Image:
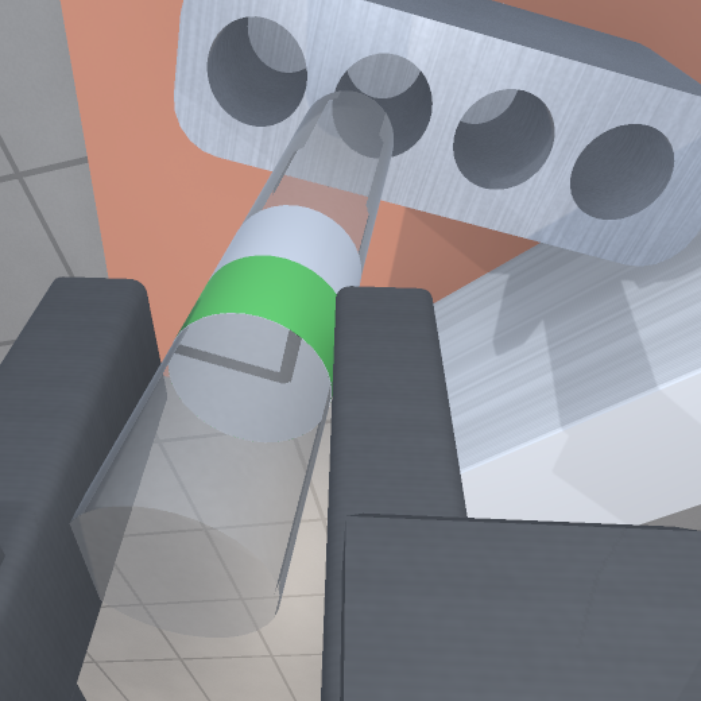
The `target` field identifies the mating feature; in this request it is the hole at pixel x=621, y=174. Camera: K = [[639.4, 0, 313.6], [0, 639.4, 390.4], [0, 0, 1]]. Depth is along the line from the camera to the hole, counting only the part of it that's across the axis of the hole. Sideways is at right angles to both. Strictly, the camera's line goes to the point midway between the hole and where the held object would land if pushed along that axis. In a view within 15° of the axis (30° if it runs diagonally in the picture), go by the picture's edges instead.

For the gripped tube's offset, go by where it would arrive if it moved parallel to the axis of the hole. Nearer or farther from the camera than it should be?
nearer
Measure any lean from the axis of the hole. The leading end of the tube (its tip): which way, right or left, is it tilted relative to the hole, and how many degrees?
Right, 6°
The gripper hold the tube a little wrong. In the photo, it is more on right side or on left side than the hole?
Left side
